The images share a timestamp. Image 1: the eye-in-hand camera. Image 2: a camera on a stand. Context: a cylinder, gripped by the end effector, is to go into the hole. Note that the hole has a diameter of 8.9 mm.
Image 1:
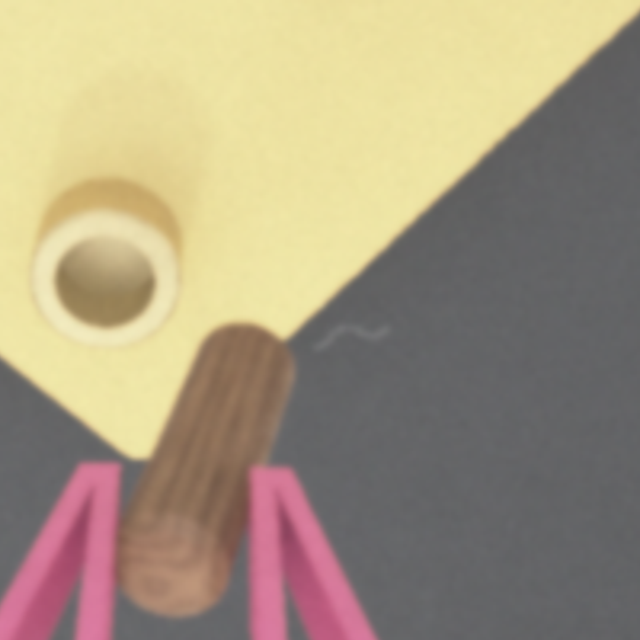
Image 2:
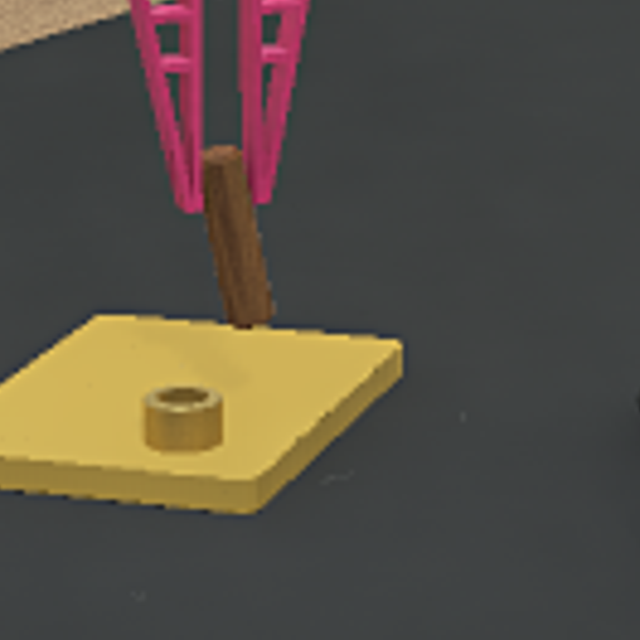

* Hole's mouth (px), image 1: x=104, y=282
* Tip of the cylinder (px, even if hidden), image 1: x=246, y=361
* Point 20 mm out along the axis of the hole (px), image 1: x=90, y=393
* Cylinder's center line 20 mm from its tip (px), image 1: x=197, y=490
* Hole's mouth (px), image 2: x=182, y=396
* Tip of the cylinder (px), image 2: x=251, y=321
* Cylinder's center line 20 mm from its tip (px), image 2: x=228, y=210
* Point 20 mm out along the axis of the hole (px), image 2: x=180, y=281
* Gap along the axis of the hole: 12 mm
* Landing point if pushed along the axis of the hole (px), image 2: x=252, y=388
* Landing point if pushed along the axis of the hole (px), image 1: x=244, y=298
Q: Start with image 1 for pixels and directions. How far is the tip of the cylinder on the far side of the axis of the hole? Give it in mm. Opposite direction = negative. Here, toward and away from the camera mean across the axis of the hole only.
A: 1
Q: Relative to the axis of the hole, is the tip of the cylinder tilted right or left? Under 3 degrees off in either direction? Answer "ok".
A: Right
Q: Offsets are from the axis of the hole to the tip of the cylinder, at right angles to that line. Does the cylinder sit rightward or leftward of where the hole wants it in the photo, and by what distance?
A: Rightward, 12 mm
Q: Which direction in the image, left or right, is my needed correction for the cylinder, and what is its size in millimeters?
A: Left, 12 mm
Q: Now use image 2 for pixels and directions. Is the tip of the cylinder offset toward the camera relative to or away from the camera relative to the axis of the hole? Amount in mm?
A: 3 mm away
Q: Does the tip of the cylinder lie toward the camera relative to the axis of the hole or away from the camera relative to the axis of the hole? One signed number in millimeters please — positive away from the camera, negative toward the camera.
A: 3
